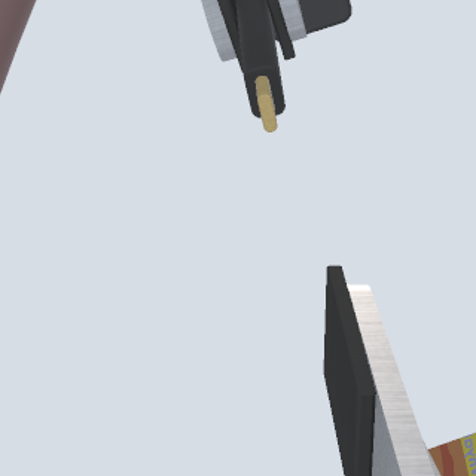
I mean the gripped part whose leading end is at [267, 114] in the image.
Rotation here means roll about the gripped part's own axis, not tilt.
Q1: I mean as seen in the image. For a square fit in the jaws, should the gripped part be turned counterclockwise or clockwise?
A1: Counterclockwise
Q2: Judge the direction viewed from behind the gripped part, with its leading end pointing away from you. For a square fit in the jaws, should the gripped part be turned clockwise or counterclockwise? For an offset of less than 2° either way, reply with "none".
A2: Clockwise
